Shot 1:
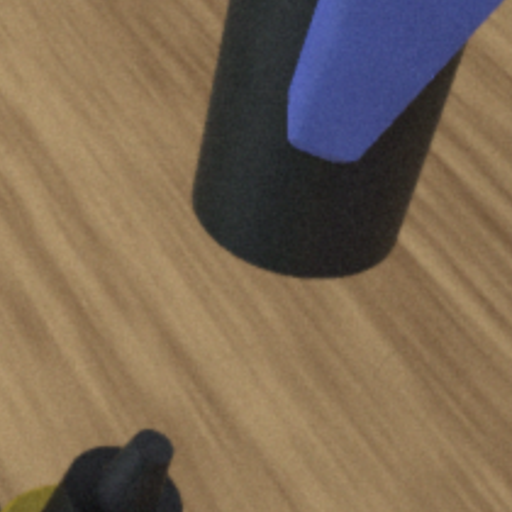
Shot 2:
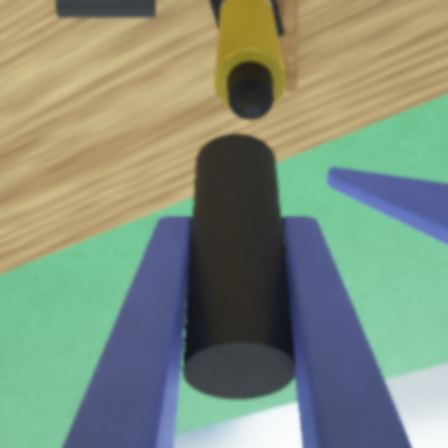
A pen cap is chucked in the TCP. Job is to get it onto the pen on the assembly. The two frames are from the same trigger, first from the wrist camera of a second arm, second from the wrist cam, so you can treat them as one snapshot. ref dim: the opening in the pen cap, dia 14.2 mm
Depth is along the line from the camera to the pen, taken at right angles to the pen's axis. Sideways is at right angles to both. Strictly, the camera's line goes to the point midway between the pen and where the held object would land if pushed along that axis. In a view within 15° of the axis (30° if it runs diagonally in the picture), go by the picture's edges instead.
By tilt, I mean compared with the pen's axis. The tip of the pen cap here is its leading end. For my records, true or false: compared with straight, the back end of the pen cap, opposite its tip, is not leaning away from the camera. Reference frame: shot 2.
False
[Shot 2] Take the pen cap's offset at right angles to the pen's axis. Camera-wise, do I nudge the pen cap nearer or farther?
farther
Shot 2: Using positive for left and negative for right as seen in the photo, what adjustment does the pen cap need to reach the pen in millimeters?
-3.8 mm
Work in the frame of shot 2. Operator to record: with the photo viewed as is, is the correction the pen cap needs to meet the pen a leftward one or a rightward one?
Rightward
